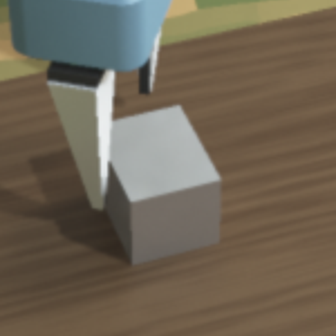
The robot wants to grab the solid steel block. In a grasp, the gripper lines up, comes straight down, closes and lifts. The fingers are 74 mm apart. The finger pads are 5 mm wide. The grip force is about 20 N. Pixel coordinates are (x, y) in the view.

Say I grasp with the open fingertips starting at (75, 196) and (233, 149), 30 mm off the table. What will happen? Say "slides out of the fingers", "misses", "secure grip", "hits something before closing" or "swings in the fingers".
secure grip
